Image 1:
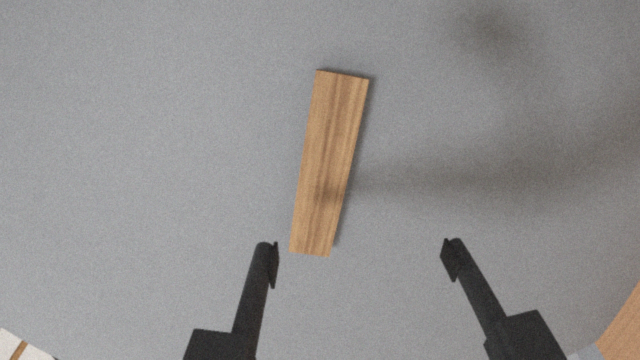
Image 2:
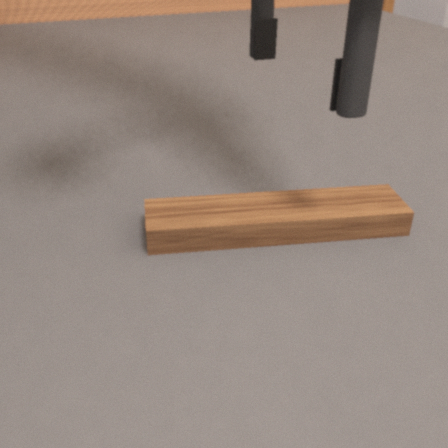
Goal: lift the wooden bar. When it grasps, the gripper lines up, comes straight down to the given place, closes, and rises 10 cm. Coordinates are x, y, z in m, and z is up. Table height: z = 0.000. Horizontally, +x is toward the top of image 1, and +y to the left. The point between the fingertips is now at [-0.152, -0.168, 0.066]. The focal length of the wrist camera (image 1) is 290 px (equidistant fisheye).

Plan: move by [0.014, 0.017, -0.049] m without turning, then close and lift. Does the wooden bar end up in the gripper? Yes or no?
No

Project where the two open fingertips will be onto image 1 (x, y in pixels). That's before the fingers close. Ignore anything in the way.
[260, 181] and [393, 180]

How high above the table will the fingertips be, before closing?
0.017 m
